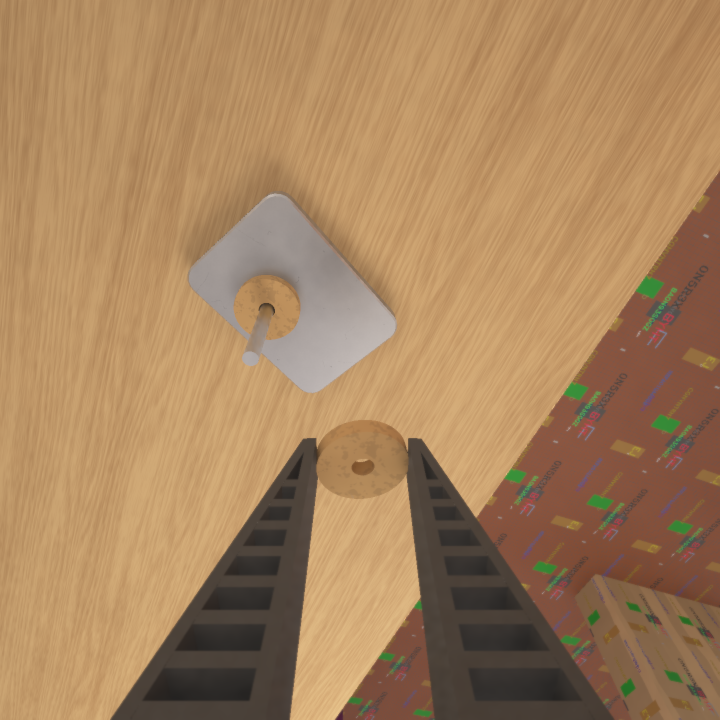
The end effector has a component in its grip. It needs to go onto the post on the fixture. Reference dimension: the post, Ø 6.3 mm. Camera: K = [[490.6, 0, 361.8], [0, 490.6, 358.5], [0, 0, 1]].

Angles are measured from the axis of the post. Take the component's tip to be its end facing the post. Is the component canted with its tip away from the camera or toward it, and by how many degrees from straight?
Tip toward the camera, 5°
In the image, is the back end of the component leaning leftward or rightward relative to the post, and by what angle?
Rightward, 3°
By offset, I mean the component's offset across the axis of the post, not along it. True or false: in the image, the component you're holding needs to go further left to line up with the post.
True
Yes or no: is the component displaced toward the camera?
No
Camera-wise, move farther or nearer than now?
Nearer
